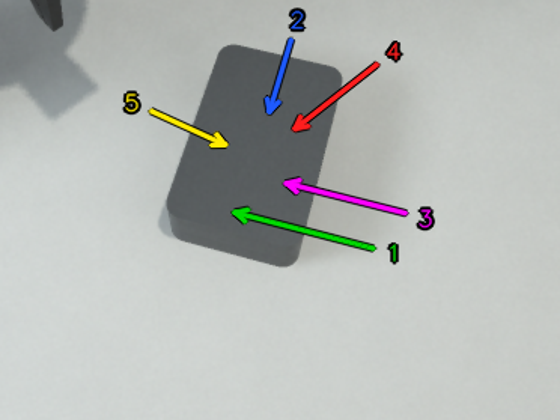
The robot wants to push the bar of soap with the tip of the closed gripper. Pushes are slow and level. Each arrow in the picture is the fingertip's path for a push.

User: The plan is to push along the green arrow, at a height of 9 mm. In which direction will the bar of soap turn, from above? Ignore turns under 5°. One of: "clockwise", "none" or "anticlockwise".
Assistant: clockwise
